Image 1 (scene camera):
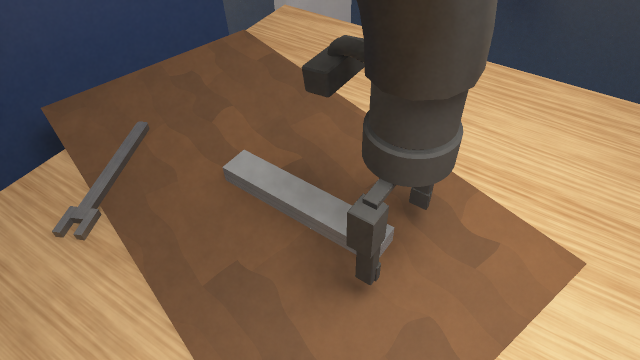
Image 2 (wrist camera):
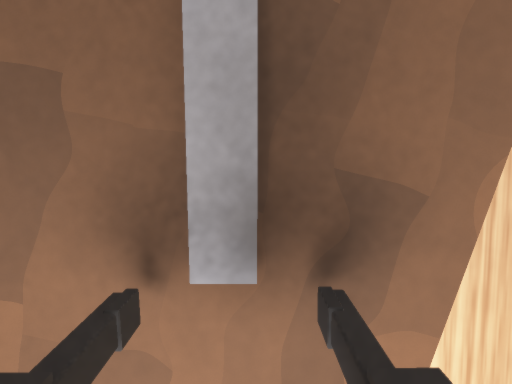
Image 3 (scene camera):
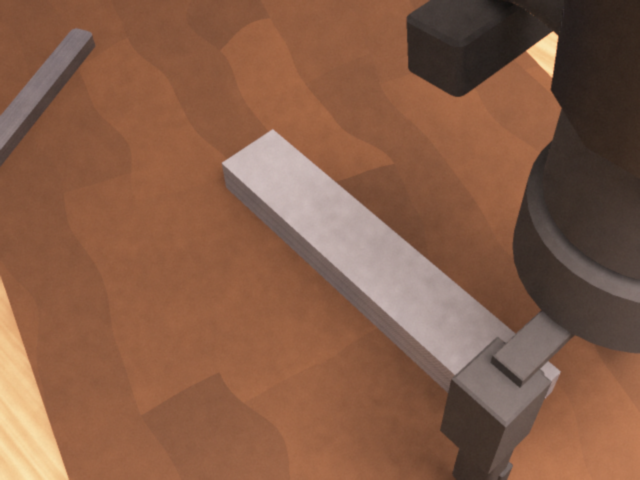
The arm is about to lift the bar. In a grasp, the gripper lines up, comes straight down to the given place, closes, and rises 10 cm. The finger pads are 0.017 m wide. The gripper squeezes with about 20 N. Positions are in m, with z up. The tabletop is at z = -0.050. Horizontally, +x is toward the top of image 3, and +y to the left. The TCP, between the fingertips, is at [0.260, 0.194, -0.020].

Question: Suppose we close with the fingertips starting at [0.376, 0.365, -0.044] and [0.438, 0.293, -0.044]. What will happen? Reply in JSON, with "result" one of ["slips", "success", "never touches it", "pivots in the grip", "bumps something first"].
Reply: {"result": "success"}
